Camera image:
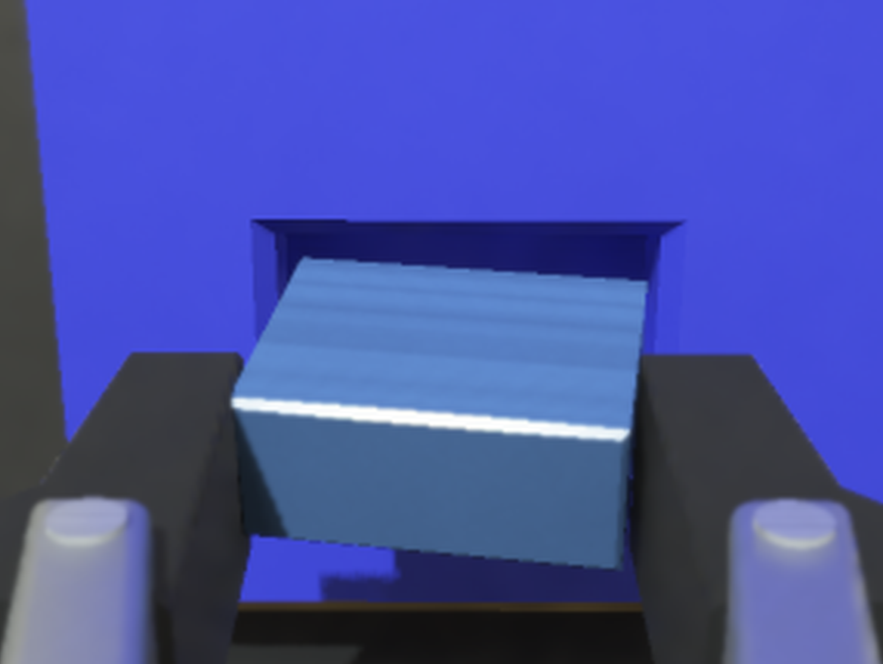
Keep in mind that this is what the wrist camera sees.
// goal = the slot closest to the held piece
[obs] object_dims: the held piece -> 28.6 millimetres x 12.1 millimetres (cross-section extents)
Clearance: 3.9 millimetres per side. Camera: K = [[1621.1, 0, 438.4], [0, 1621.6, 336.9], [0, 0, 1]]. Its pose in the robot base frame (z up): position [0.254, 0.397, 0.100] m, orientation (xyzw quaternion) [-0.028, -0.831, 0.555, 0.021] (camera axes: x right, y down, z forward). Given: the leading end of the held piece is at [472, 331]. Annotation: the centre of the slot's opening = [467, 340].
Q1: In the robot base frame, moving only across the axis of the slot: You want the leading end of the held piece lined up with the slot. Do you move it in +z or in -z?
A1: -z
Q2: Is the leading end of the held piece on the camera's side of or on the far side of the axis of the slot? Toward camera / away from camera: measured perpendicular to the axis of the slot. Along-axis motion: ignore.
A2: camera's side
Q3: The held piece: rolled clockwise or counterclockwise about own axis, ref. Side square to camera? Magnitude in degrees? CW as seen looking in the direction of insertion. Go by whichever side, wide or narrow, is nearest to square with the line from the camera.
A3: counterclockwise, 14°
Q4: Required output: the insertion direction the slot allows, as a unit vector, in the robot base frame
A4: [-0.07, -1.00, 0.00]
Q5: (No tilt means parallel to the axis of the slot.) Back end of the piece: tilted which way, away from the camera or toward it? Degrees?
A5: Away from the camera, 7°
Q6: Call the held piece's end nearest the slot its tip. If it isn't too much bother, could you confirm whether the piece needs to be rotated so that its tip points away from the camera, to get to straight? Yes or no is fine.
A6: Yes
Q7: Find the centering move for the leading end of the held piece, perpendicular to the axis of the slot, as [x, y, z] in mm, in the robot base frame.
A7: [0.1, 0.0, -7.7]
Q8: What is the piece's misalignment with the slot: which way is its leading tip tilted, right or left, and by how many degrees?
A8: Right, 10 degrees
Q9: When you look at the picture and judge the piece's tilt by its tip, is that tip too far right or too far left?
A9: The tip is too far right.
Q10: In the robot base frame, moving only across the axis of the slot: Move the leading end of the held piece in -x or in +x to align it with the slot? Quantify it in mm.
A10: +x, 0.1 mm
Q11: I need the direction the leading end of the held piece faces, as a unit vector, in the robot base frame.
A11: [-0.23, -0.96, 0.13]
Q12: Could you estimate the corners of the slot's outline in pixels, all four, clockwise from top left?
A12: [272, 240], [664, 241], [652, 435], [280, 433]
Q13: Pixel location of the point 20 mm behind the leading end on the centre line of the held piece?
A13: [433, 464]
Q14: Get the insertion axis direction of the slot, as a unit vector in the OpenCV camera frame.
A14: [0.00, -0.38, 0.92]
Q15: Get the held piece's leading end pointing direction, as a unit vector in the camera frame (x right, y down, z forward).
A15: [0.16, -0.49, 0.86]
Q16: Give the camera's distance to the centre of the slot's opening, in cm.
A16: 15.4 cm
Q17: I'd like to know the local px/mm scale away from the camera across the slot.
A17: 9.7
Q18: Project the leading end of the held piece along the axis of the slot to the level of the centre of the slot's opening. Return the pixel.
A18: [469, 263]
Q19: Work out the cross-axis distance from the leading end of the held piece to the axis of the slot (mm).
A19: 7.7 mm
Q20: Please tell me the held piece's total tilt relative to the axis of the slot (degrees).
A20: 12°
